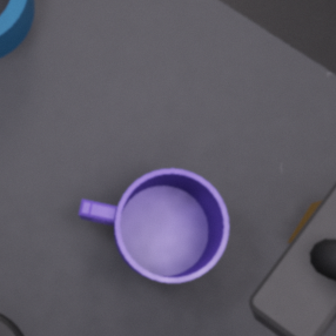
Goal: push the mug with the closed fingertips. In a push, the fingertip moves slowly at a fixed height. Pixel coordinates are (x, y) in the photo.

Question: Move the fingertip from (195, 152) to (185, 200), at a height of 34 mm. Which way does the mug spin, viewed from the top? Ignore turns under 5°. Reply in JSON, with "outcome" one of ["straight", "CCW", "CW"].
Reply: {"outcome": "CW"}
